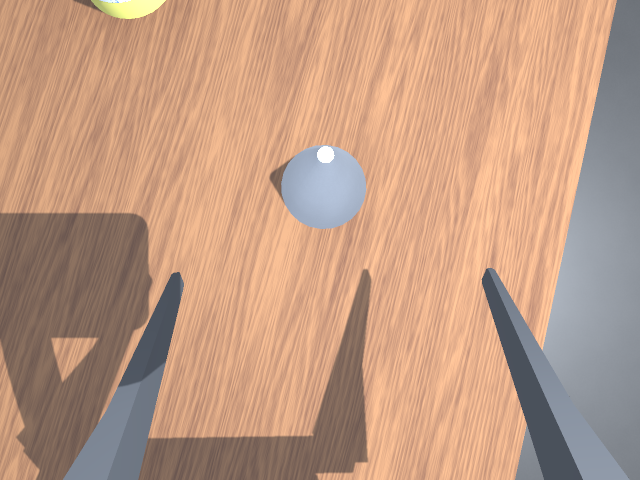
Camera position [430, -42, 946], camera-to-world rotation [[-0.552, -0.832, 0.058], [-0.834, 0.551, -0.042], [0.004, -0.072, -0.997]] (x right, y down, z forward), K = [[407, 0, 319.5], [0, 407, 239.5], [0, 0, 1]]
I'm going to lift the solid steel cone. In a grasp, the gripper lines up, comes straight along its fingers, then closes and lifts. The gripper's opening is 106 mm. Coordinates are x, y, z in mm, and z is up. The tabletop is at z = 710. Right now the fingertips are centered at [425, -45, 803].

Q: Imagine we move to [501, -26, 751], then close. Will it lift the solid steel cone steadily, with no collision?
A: No.
